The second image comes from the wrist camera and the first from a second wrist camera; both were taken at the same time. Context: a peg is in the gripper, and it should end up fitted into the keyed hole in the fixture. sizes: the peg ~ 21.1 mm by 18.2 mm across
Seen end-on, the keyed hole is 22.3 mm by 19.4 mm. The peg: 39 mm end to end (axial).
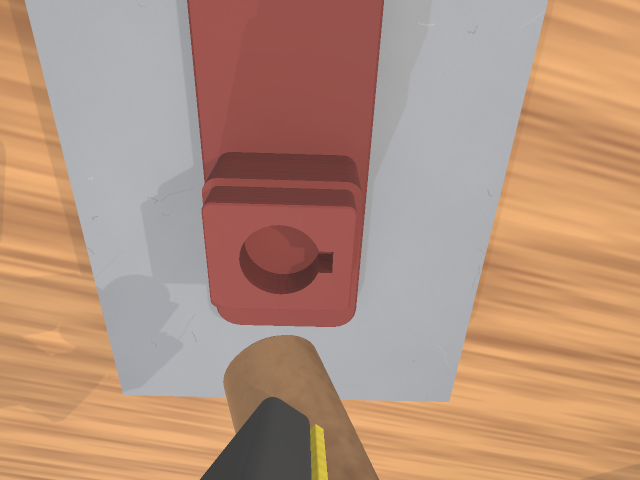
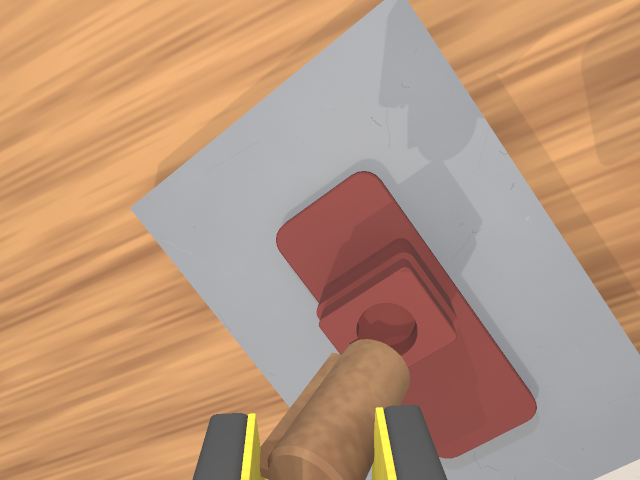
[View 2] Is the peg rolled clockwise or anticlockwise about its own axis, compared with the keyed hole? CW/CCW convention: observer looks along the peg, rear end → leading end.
Clockwise
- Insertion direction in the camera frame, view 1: [0.00, -0.49, 0.87]
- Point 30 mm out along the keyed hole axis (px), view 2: (388, 382)
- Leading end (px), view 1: (270, 366)
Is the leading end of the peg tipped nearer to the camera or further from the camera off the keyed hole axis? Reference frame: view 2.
Nearer
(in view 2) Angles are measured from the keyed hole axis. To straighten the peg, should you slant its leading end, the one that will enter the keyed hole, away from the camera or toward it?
away
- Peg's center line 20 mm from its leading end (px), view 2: (345, 420)
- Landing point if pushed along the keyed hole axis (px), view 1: (281, 278)
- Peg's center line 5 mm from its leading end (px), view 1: (278, 387)
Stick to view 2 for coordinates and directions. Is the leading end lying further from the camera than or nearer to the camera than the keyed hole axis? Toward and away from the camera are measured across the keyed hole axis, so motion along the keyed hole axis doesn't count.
Nearer
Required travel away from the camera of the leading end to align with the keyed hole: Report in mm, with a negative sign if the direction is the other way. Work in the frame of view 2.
3.9
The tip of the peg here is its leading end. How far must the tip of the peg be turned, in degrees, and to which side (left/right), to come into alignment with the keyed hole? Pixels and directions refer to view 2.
20 degrees, left
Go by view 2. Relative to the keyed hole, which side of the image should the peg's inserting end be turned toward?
Left
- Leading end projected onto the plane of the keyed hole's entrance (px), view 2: (377, 319)
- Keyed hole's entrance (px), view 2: (386, 331)
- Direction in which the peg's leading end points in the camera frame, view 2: [0.45, -0.36, 0.82]
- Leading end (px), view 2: (376, 367)
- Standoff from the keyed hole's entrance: 29.5 mm
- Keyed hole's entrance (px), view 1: (279, 261)
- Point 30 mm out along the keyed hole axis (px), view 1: (268, 348)
